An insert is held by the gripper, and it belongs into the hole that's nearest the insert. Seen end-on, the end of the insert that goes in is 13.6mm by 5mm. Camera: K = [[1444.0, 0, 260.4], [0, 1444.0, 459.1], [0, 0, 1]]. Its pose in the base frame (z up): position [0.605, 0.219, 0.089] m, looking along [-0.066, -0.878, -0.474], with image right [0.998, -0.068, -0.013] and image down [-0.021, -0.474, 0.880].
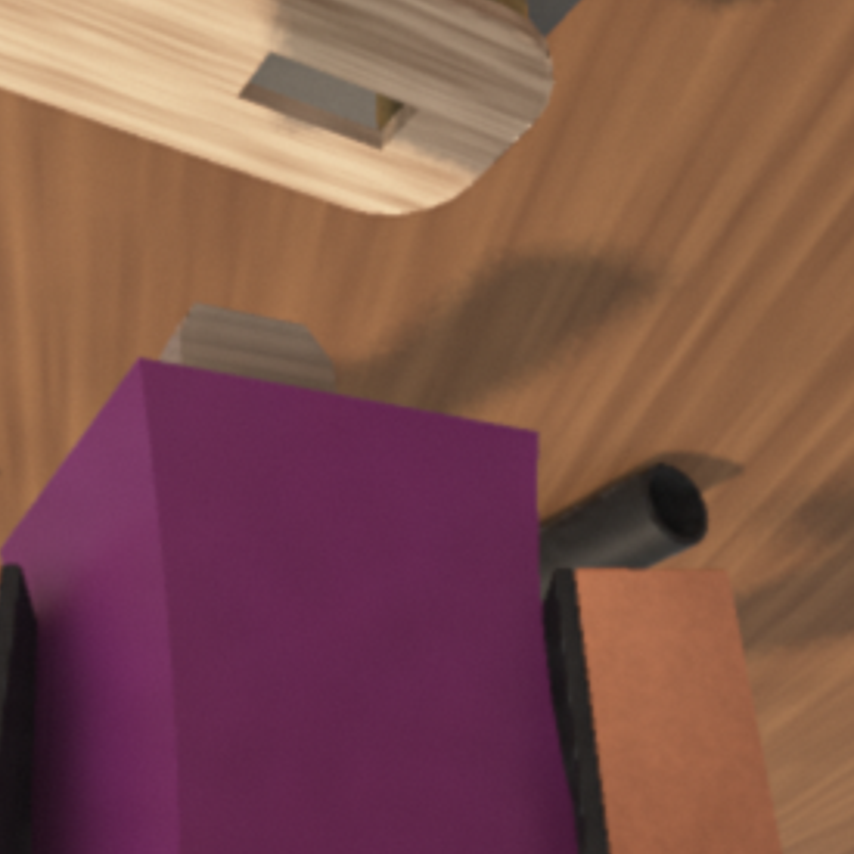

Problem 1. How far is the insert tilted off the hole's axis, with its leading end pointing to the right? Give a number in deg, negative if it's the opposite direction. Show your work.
Leading end at [241, 325]
30 mm back along its center line: [272, 673]
If it were straight, that would be at [233, 674]
The difference has a component of 39.2 px to the right
At about 13.92 px/mm, that's 39.2 / 13.92 = 2.8 mm
Its rear end leans asin(2.8 / 30) = 5° that way, so its leading end points to the left
So: -5
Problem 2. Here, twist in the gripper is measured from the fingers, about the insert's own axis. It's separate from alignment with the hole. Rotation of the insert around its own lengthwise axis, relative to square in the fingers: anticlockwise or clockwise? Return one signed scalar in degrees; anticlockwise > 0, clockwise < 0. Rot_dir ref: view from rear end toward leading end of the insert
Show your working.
Across its leading end, its midline runs from [185, 314] to [294, 336]
Square in the fingers, that would run from [181, 330] to [301, 321]
So it's rolled about 26° clockwise
So: -26
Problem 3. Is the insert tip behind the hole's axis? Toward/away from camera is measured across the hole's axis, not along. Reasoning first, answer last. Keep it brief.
Leading end at [241, 325], hole at [328, 103]
Gap along the axis ≈ 22.3 mm
Pushed straight in, it lands at [246, 115]
Its miss has a component of 12.9 px away from the viewer
Scale that way ≈ 7.78 px/mm
Offset = 12.9 / 7.78 = 1.7 mm
So: Yes
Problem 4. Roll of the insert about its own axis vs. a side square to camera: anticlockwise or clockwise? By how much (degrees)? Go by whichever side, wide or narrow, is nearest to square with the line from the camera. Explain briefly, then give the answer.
Across its leading end, its midline runs from [185, 314] to [294, 336]
Square to the camera, that would run from [181, 331] to [301, 320]
So it's rolled about 28° clockwise
So: 28° clockwise
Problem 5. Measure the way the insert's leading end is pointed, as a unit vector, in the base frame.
[-0.09, 0.01, -1.00]
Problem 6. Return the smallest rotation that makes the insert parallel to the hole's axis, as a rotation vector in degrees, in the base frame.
[0, -5, 0]
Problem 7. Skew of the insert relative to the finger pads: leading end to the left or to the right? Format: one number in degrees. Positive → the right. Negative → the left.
-5
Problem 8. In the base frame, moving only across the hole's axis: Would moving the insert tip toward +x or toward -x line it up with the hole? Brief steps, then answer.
Move to the right ≈ 7.2 mm, along [1.00, -0.06, 0.00]
Move away from the viewer ≈ -1.7 mm, along [-0.06, -1.00, 0.00]
x: 7.2 × 1.0 + -1.7 × -0.06 = 7.3 mm
So: +x
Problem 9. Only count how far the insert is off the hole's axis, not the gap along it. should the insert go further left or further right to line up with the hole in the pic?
further right
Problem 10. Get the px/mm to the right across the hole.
11.4
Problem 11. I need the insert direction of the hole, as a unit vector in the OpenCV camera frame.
[0.01, -0.88, 0.47]
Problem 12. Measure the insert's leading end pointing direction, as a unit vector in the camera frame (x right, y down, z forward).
[-0.08, -0.88, 0.47]
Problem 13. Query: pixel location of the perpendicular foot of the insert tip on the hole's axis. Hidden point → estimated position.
[330, 314]
